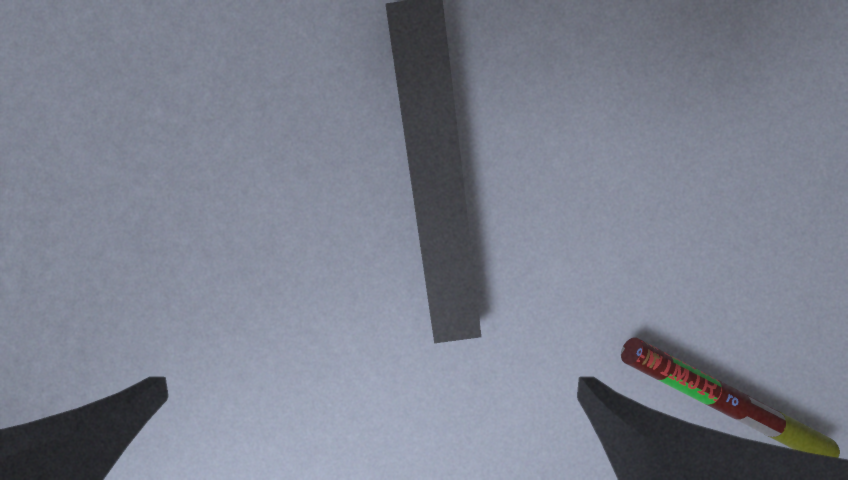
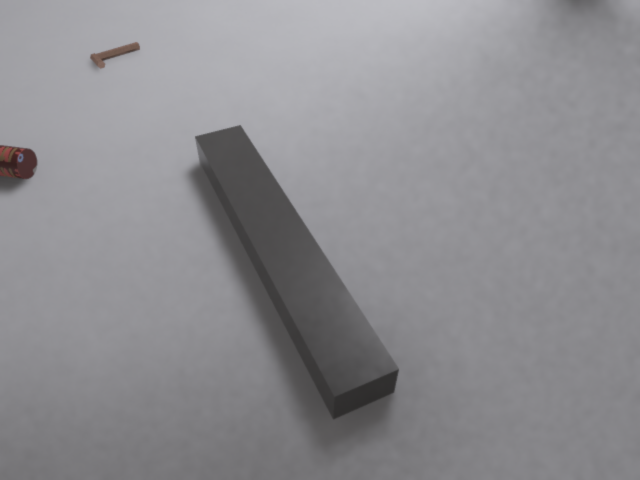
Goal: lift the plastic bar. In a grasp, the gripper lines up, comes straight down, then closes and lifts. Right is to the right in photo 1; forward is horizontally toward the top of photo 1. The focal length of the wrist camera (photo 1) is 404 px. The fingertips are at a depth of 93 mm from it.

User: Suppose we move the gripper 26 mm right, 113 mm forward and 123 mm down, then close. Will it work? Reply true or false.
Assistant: true
